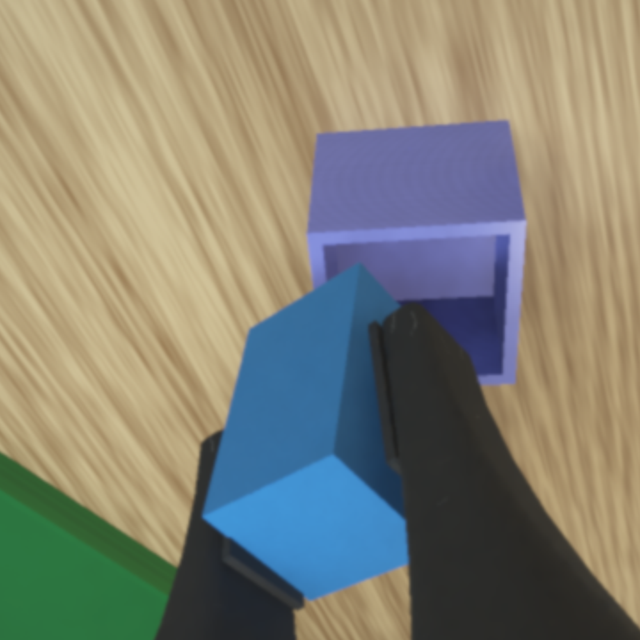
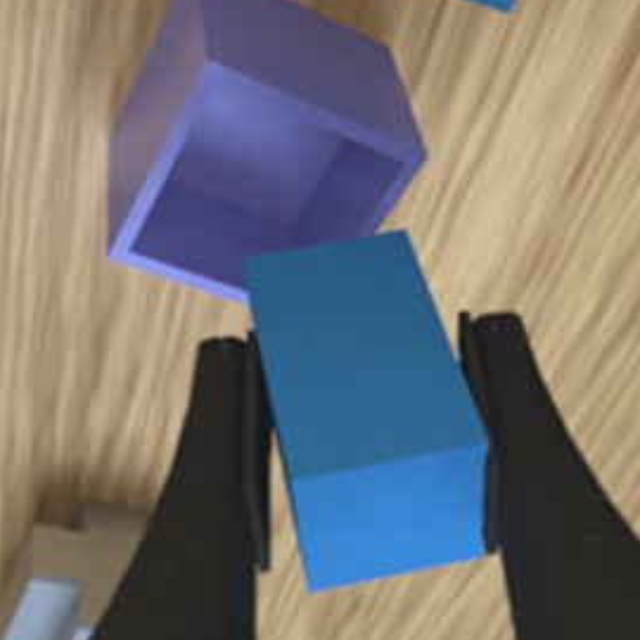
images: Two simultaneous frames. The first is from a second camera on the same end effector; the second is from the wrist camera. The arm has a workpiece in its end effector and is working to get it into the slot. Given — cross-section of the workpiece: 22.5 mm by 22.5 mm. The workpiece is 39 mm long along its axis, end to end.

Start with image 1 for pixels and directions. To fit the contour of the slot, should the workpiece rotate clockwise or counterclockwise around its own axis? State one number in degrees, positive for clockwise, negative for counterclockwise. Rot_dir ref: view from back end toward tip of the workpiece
34
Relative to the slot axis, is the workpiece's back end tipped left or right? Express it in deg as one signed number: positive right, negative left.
-4
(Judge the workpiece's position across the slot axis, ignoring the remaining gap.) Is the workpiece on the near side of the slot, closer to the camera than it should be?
Yes
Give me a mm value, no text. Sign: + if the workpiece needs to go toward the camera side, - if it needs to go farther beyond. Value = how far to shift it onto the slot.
-3.5
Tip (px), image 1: (347, 342)
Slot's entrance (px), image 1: (417, 313)
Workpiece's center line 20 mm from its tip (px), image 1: (334, 432)
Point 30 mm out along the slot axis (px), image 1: (421, 440)
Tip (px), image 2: (330, 305)
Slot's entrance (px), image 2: (265, 208)
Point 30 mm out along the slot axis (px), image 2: (288, 349)
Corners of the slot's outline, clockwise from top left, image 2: (215, 81), (406, 163), (306, 313), (127, 251)
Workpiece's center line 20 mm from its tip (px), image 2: (359, 406)
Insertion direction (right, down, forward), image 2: [-0.13, -0.72, 0.69]
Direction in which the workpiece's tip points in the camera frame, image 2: [-0.18, -0.73, 0.66]
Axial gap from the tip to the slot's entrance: 11.7 mm
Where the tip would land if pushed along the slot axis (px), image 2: (319, 254)
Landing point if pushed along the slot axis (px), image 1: (349, 297)
